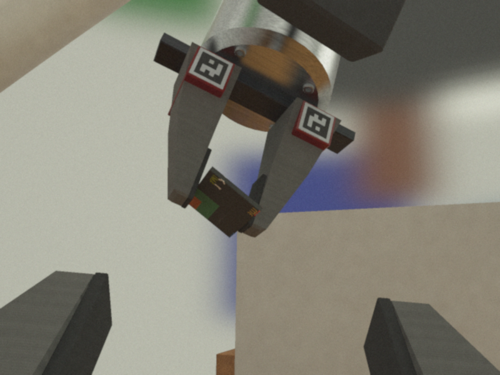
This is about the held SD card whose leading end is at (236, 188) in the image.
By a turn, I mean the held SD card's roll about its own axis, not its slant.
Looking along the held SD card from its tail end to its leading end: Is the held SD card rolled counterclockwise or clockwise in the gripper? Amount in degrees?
17 degrees counterclockwise
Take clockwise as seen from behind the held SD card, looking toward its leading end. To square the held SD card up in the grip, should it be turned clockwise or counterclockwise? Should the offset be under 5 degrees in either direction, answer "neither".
clockwise
